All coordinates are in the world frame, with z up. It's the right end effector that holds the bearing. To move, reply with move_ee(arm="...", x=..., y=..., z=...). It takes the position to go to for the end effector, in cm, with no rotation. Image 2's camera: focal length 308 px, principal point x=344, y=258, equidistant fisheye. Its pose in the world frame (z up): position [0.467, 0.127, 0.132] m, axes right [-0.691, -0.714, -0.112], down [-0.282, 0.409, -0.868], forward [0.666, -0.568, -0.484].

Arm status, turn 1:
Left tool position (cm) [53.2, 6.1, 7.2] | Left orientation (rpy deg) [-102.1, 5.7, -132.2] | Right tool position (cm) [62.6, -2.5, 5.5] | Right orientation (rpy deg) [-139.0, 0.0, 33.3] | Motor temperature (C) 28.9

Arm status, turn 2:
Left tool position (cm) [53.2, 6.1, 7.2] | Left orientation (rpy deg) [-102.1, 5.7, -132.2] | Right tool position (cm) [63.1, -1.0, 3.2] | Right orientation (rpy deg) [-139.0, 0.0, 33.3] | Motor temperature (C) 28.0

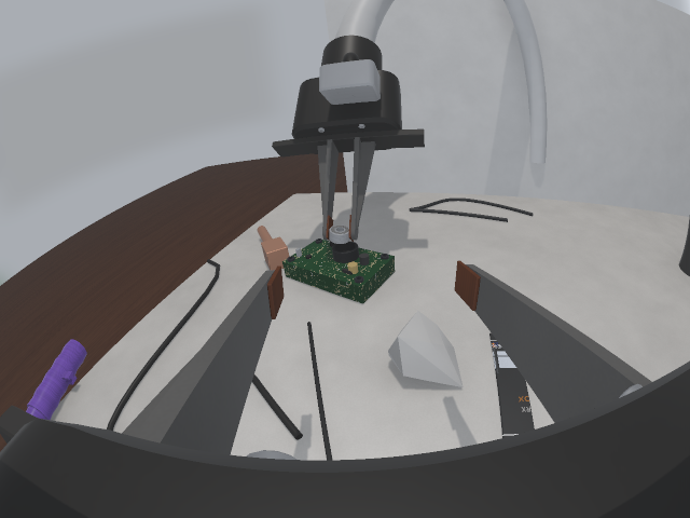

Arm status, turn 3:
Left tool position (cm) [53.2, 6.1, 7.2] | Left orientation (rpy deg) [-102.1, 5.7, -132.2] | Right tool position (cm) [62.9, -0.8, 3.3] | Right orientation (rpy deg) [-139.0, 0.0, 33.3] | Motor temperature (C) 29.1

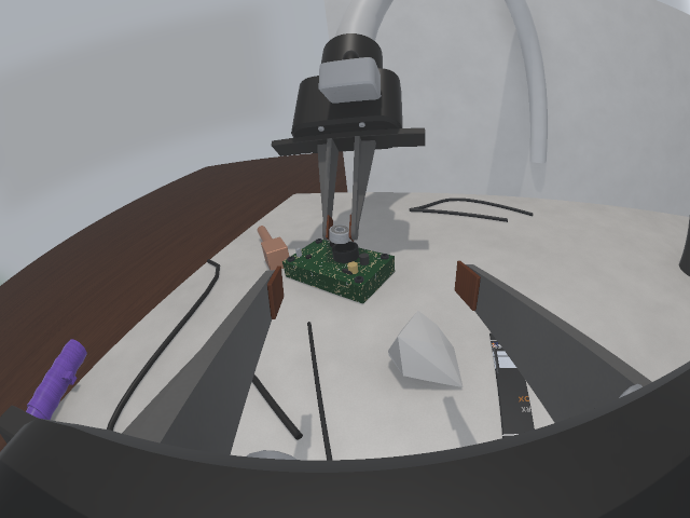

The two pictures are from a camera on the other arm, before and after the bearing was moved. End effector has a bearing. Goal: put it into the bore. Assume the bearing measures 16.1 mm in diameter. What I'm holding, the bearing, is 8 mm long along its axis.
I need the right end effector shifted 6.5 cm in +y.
move_ee(arm="right", x=62.9, y=5.7, z=3.3)
